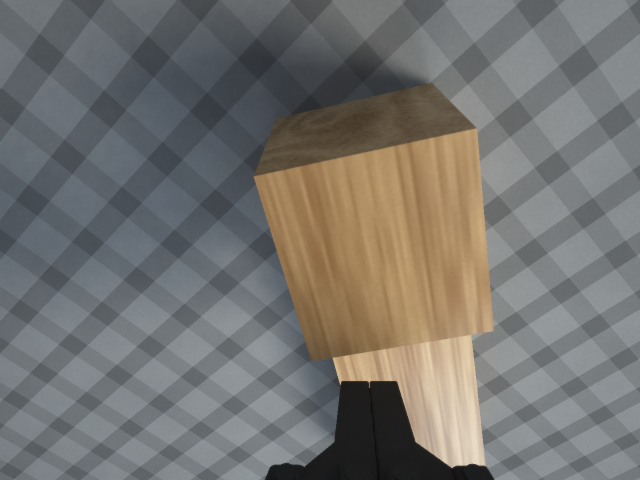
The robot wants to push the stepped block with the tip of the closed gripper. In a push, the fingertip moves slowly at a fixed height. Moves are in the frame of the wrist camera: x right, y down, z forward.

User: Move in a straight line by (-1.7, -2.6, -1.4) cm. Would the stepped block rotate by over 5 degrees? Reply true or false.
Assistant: true
